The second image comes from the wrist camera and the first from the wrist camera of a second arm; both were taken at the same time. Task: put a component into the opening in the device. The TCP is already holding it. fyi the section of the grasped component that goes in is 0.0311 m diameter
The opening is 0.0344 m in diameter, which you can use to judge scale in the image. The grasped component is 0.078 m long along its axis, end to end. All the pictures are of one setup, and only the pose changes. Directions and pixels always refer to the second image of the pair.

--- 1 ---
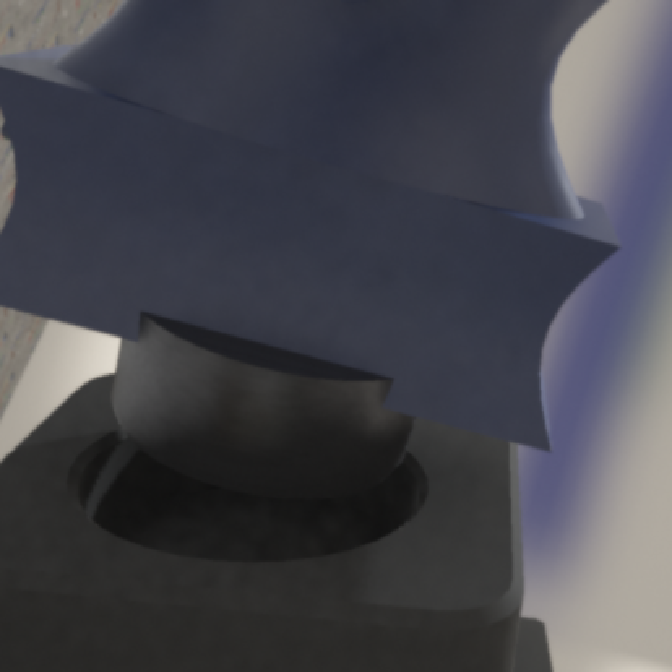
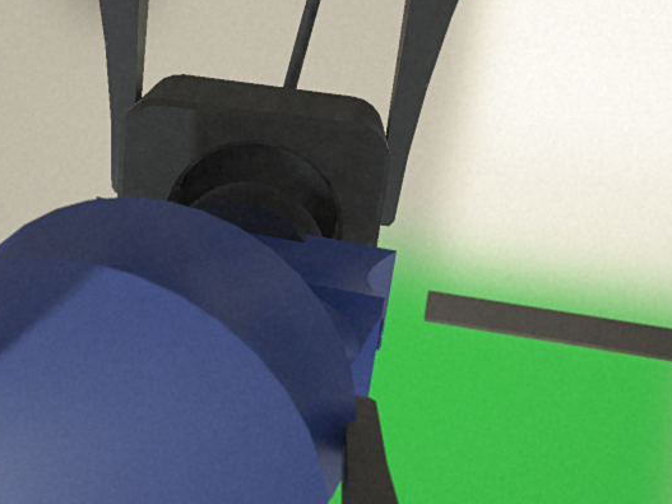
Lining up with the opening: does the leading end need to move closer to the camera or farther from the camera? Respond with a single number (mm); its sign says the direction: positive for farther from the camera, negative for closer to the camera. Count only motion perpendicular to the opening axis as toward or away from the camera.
-5
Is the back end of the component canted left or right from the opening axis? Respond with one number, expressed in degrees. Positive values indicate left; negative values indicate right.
9.4

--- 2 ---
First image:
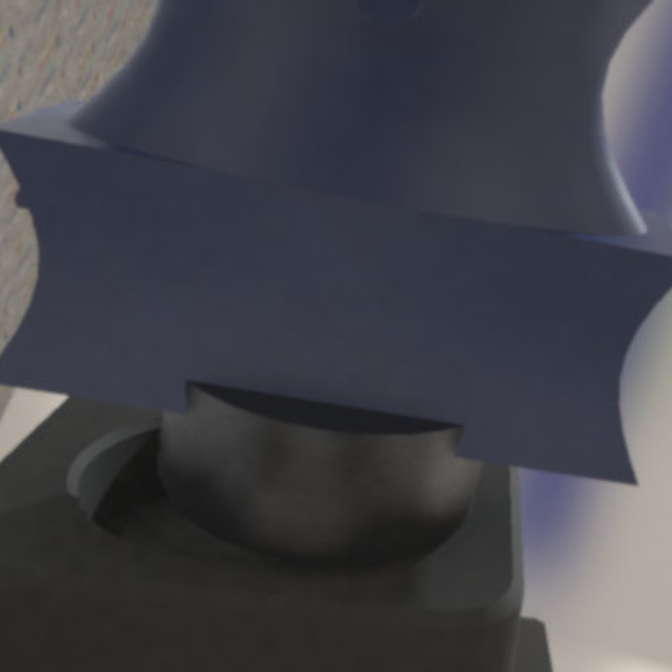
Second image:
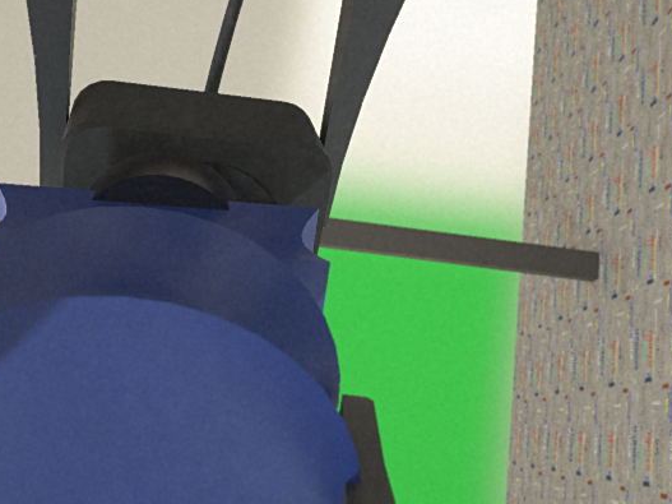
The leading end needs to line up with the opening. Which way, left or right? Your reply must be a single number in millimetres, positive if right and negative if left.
7
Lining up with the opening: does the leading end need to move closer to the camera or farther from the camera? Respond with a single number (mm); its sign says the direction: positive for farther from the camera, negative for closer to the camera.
5
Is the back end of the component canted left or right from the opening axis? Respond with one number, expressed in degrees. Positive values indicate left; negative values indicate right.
4.3

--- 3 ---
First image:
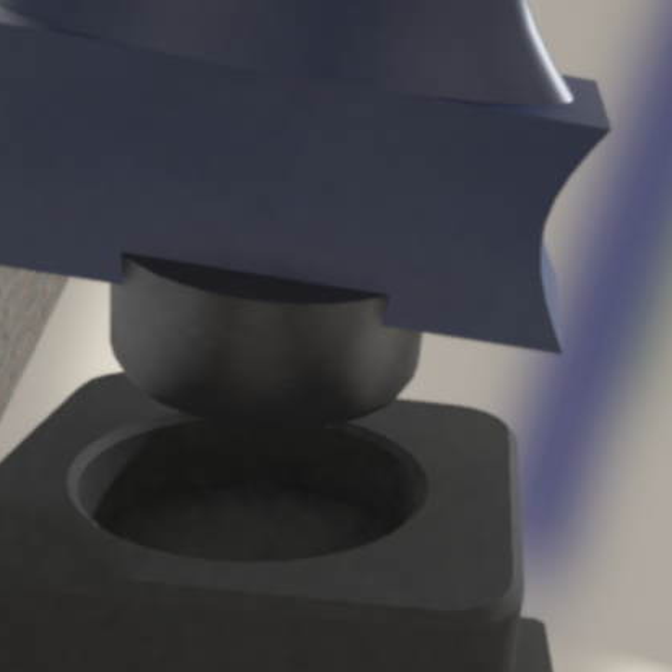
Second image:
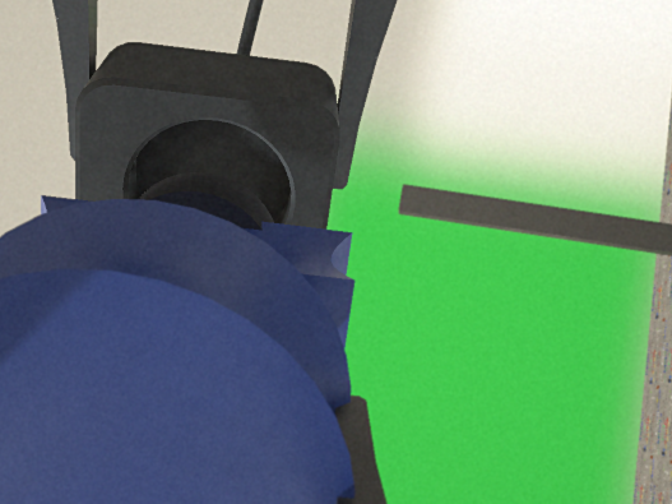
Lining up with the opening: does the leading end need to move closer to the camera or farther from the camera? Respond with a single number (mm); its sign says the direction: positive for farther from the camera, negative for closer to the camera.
-5
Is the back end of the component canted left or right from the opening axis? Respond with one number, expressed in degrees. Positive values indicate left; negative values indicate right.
3.6
